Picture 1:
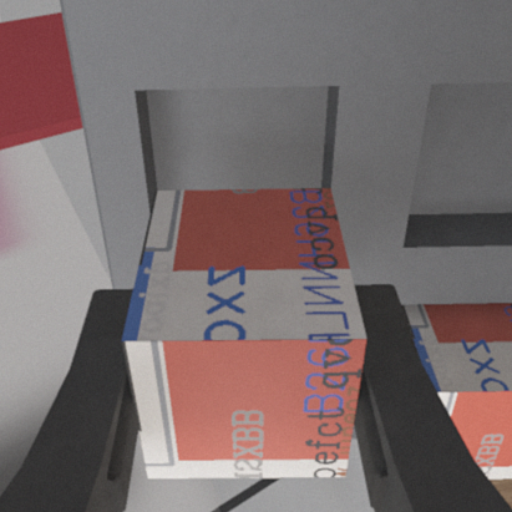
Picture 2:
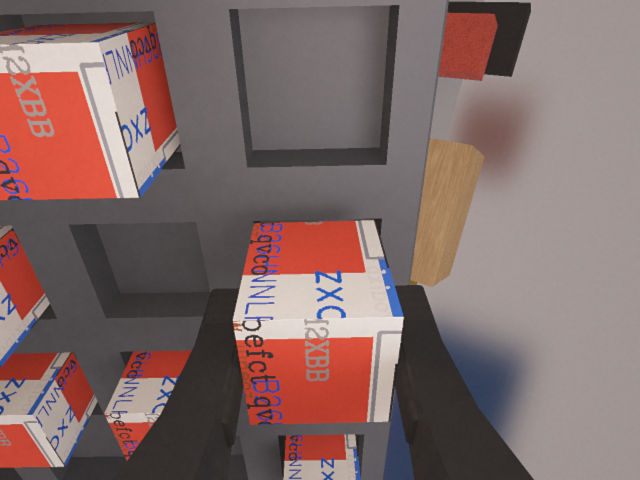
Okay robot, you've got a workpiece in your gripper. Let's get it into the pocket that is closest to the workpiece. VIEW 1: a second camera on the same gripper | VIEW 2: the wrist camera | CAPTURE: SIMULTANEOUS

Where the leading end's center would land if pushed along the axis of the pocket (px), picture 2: (315, 243)
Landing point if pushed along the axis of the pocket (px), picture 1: (243, 218)
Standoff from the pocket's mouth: 11.8 mm
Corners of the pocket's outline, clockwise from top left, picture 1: (134, 90), (339, 85), (326, 249), (154, 252)
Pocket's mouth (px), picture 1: (238, 176)
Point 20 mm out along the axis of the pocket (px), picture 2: (319, 321)
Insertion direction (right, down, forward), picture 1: [0.00, -0.56, 0.83]
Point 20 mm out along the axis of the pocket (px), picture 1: (239, 242)

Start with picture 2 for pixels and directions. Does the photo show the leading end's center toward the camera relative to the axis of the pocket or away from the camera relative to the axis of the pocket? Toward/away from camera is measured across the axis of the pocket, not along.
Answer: Toward

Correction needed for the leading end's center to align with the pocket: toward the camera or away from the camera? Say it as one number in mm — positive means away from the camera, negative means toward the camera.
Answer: 9.2
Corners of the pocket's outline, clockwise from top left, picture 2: (253, 220), (382, 218), (374, 313), (264, 315)
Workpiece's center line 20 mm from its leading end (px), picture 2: (317, 328)
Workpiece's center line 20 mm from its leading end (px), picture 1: (244, 344)

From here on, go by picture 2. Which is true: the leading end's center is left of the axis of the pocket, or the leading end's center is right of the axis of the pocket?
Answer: Left

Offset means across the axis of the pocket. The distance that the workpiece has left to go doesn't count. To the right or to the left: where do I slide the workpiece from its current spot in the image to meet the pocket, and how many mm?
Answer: To the right, 0.7 mm
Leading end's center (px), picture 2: (315, 270)

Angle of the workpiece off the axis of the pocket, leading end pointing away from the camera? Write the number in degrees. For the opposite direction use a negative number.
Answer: 1

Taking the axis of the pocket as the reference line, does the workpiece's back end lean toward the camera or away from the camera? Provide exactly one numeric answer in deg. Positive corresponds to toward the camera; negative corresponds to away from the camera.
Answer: 1
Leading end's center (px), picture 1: (244, 257)
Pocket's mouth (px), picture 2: (318, 270)
